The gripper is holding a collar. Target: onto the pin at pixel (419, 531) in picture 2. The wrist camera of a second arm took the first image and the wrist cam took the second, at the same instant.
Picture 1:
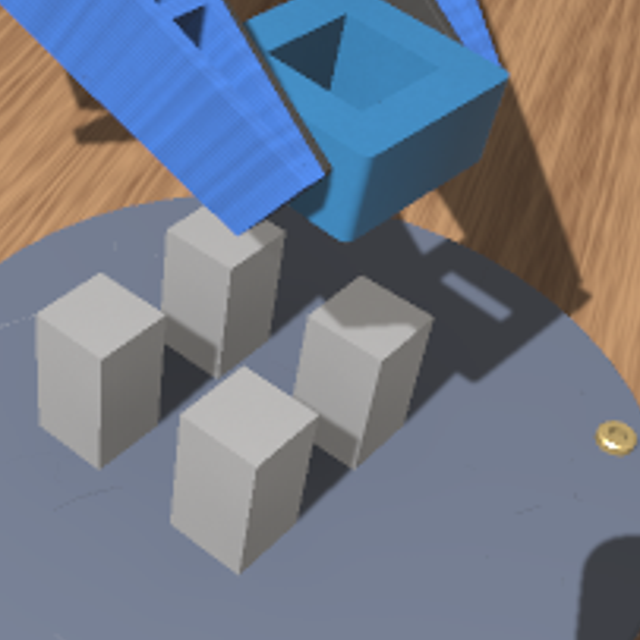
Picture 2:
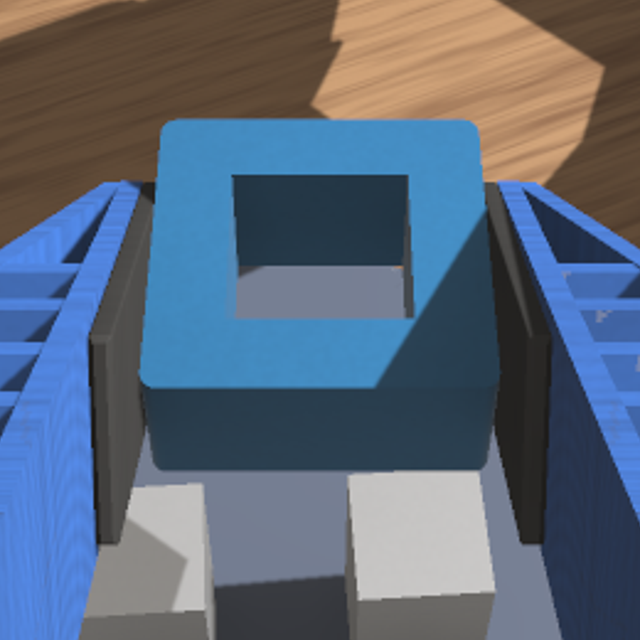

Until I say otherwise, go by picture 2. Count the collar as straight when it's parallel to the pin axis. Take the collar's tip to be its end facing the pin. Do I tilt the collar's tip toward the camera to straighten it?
No.
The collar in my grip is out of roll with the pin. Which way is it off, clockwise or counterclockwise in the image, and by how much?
Clockwise, by 3.7°.
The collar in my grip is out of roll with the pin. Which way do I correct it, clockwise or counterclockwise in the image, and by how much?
Counterclockwise, by 3.7°.
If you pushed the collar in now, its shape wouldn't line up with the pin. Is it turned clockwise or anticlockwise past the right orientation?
It's turned clockwise past it.
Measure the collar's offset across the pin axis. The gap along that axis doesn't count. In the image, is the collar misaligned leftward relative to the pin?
Yes
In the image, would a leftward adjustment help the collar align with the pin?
No
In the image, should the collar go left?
No
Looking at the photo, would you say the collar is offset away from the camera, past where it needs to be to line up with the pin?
No
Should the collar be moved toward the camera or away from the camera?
away from the camera
